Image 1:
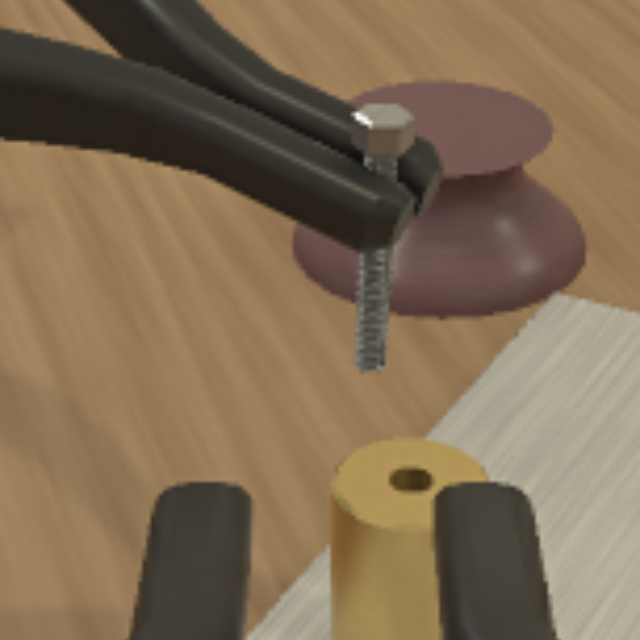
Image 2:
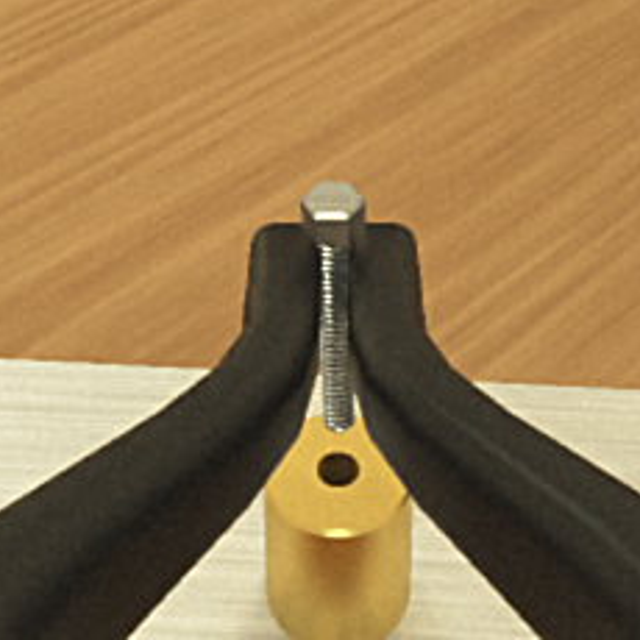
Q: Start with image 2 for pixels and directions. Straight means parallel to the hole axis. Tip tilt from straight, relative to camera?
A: 1.8° toward the camera.
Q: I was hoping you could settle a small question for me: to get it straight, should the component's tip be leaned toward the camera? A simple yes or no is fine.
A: No
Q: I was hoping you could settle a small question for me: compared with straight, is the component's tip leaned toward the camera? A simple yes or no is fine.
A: Yes
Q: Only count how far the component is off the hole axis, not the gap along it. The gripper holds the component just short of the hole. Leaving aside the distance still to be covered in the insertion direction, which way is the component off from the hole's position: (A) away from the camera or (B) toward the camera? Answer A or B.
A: B
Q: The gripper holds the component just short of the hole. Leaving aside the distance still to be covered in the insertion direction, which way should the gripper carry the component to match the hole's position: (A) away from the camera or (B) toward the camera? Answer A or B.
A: A
